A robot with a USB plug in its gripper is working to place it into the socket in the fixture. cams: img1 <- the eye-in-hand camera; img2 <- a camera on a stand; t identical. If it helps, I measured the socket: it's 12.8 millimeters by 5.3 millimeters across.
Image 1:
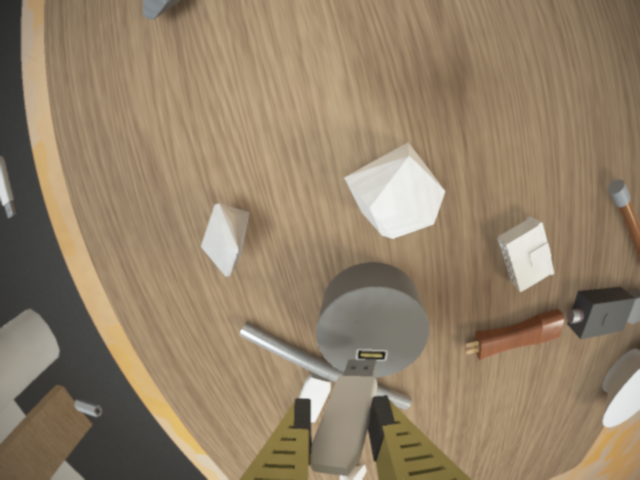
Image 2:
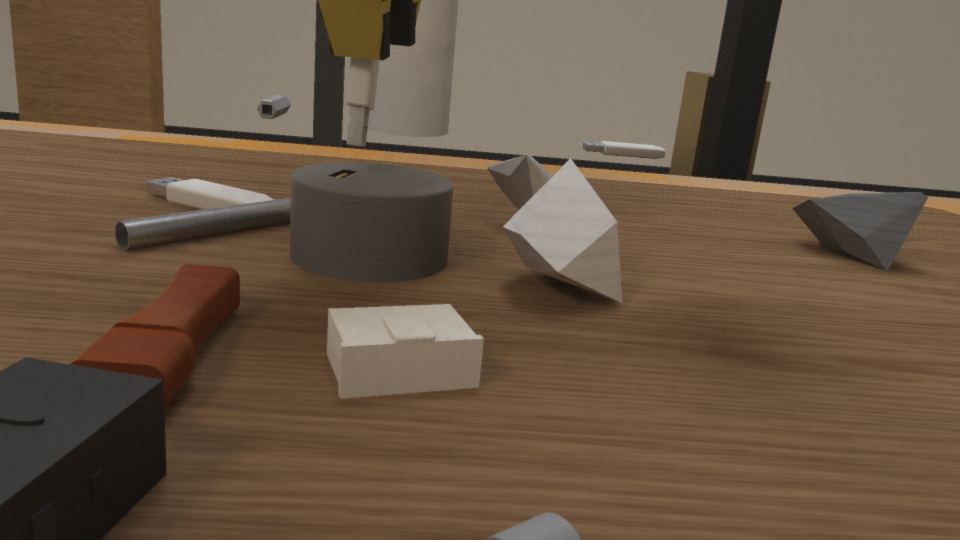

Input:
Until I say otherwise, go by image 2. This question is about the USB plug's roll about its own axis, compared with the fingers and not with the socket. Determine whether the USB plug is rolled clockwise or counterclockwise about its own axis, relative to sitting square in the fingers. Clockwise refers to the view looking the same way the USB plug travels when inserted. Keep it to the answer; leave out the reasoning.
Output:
Counterclockwise
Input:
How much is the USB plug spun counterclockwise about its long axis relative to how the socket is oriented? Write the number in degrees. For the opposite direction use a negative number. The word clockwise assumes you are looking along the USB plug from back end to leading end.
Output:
+13
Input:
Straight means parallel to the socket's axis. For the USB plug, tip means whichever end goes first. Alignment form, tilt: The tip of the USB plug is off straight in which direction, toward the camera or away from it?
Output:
The tip is off straight by 9° toward the camera.
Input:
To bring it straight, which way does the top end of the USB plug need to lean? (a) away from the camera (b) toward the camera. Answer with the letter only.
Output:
b
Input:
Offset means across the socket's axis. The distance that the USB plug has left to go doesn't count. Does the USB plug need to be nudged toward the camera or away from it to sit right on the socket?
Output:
Toward it
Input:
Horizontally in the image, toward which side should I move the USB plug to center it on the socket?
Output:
The left.
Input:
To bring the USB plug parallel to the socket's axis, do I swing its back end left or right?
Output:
Left
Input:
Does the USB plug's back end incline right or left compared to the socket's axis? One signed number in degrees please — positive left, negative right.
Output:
-4
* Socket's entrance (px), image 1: (371,355)
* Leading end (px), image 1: (362,363)
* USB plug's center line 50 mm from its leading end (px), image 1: (332,462)
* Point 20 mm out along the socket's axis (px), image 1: (372,386)
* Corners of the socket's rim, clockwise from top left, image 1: (358,349), (386,351), (384,360), (357,358)
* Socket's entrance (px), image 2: (343,173)
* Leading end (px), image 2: (356,146)
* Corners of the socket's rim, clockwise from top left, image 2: (327,176), (343,169), (358,171), (343,178)
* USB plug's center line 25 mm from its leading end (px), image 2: (364,64)
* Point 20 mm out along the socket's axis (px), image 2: (345,108)
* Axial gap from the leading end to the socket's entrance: 8 mm
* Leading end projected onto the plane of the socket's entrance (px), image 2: (355,172)
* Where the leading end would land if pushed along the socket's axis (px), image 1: (362,350)
